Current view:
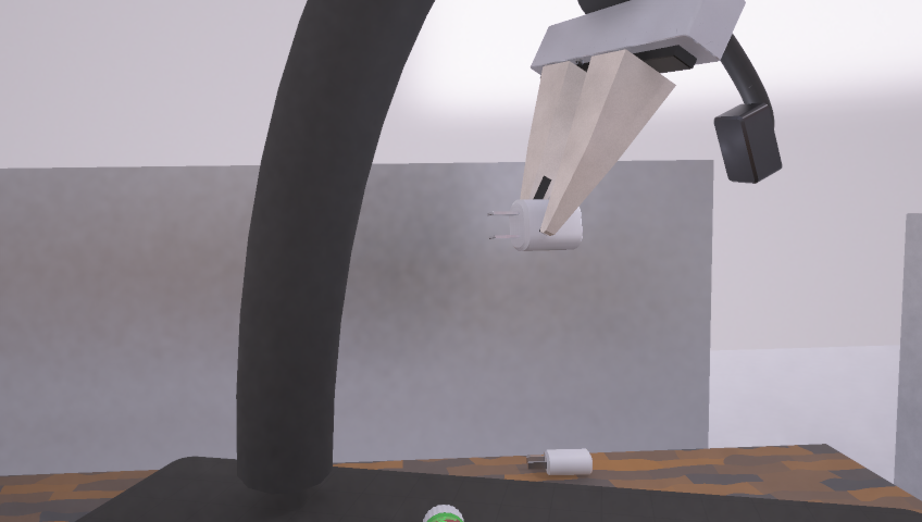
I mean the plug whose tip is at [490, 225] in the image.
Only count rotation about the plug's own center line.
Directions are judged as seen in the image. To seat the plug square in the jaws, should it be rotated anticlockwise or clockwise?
clockwise
